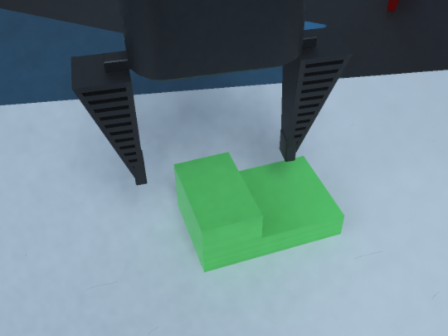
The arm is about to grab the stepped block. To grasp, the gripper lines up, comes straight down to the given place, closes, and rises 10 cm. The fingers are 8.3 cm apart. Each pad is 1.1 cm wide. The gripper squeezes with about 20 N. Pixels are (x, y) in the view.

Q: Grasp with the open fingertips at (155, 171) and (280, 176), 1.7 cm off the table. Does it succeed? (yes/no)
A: no
